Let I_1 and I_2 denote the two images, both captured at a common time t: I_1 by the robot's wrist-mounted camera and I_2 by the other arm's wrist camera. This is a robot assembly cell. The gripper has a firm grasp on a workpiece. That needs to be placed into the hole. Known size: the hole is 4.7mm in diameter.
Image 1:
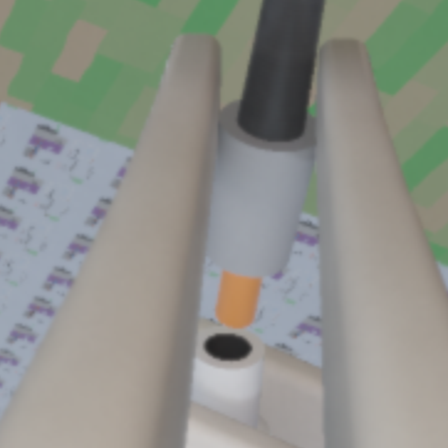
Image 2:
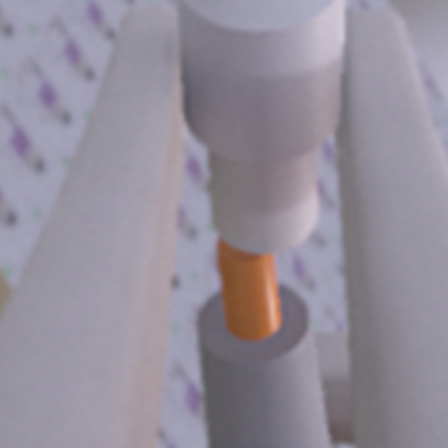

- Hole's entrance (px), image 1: (227, 347)
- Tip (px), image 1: (234, 316)
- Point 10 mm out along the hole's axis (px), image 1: (235, 262)
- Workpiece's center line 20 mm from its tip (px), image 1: (266, 149)
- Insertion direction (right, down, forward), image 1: [-0.07, 0.89, 0.45]
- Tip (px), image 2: (243, 242)
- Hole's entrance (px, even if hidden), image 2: (263, 213)
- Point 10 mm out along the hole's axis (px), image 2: (265, 302)
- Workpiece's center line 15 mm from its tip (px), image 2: (260, 380)
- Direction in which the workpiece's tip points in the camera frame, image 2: [-0.09, -0.75, -0.65]
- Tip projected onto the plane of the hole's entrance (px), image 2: (242, 216)
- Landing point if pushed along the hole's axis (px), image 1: (232, 338)
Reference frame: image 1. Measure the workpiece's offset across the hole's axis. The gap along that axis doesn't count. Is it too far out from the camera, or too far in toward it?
Too far out from the camera, 1 mm.
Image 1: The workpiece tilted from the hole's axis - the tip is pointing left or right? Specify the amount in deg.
4° left
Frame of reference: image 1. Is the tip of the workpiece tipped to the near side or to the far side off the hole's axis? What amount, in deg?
4° to the far side
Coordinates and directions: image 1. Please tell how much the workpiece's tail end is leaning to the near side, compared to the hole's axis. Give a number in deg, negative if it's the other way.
4
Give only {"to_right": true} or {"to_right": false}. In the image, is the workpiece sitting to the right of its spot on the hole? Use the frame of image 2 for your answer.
{"to_right": false}
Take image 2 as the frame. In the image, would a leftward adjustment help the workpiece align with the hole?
No
